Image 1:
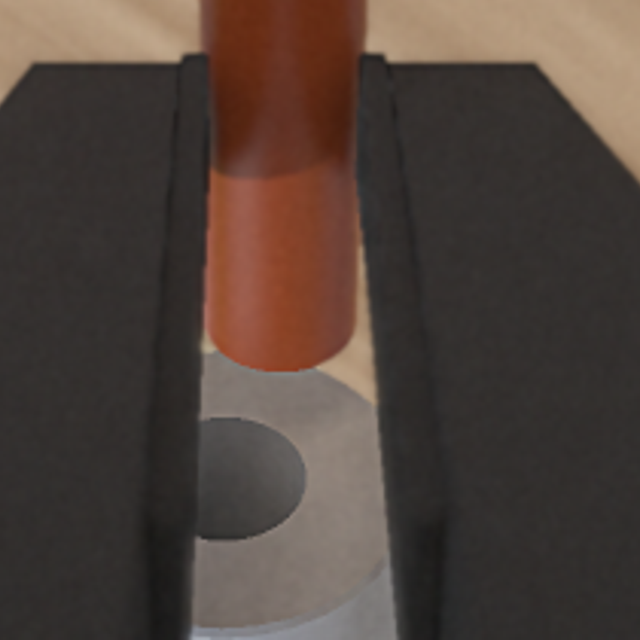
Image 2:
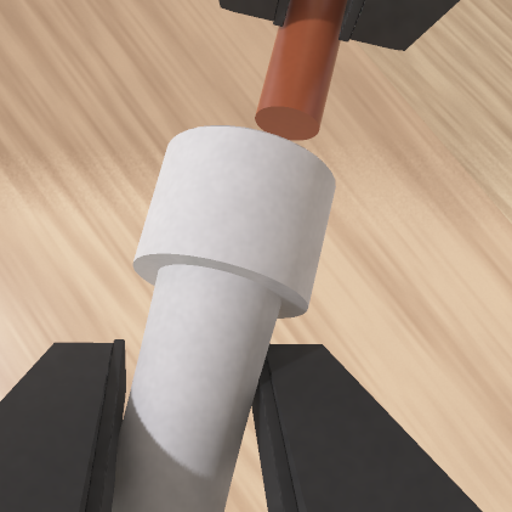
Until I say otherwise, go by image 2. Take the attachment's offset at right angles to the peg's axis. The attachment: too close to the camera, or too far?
Too close
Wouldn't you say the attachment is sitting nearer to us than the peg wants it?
Yes
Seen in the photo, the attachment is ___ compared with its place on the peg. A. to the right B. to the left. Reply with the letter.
B
